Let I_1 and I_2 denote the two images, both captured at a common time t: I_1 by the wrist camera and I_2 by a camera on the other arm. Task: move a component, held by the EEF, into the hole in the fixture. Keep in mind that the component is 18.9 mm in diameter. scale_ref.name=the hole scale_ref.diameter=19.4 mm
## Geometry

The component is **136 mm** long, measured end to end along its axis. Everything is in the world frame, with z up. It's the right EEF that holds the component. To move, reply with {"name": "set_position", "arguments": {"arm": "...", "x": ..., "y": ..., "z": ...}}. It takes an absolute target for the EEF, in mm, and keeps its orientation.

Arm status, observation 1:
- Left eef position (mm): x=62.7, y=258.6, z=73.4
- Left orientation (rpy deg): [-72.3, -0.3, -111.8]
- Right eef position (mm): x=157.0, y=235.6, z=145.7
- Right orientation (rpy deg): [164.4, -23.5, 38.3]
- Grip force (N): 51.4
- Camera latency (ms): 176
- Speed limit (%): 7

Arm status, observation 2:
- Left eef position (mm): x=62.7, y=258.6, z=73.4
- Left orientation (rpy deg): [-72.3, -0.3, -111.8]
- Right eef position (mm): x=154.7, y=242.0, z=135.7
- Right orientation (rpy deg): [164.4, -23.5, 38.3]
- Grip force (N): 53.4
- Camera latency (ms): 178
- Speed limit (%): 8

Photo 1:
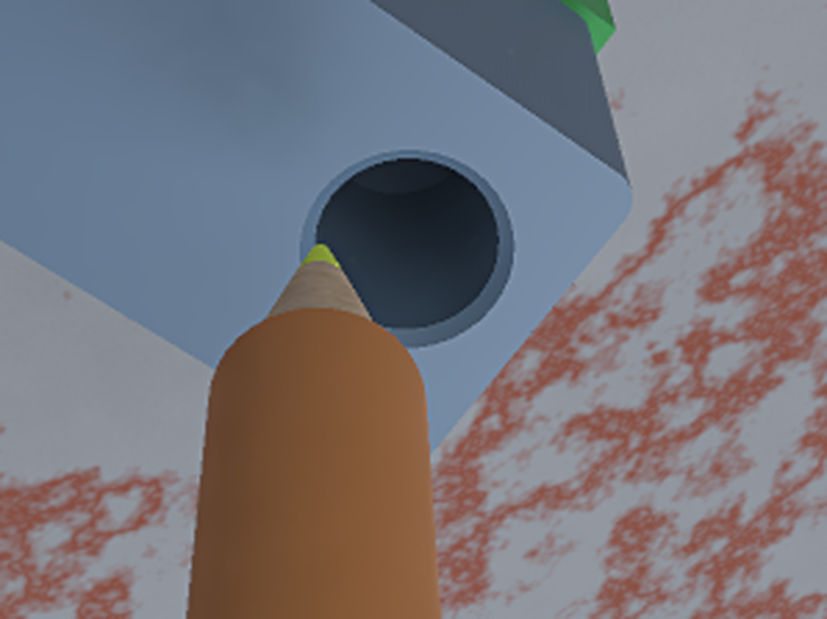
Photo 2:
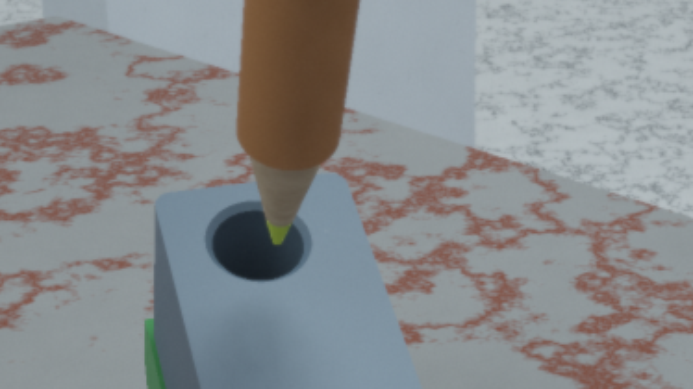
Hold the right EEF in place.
{"name": "set_position", "arguments": {"arm": "right", "x": 154.7, "y": 242.0, "z": 135.7}}
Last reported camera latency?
178 ms
